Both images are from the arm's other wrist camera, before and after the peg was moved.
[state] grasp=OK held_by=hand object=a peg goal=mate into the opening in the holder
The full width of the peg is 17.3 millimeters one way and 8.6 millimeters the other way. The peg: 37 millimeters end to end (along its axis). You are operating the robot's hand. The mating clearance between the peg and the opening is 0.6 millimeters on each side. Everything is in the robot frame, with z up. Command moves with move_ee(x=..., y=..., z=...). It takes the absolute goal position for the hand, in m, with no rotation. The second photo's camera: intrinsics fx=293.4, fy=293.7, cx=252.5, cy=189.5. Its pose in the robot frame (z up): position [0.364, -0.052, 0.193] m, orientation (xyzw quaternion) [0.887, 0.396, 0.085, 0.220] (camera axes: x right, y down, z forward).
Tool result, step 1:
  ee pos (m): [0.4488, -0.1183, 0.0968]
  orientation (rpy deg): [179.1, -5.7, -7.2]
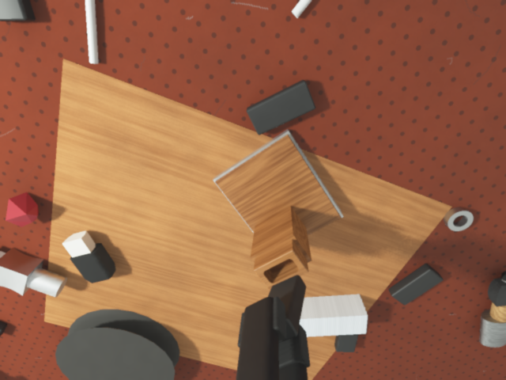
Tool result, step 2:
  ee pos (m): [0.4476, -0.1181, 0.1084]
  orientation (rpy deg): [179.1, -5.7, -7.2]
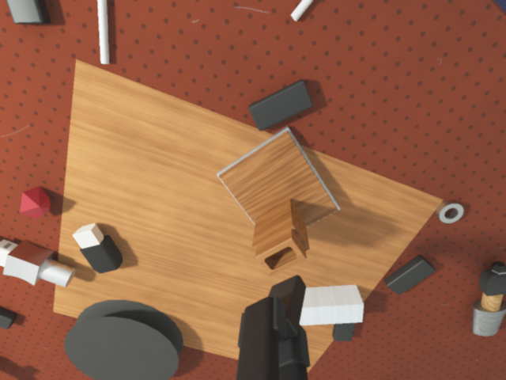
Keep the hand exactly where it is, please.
move_ee(x=0.4476, y=-0.1181, z=0.1084)

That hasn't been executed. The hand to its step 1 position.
move_ee(x=0.4488, y=-0.1183, z=0.0968)
